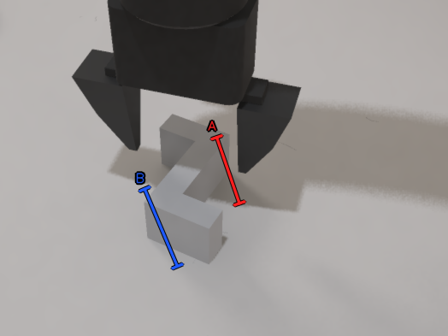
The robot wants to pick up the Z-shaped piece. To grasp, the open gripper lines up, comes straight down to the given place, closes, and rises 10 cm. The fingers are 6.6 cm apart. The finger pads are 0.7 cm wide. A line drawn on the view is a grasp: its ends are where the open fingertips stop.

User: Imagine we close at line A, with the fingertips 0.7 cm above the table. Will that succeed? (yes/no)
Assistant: no
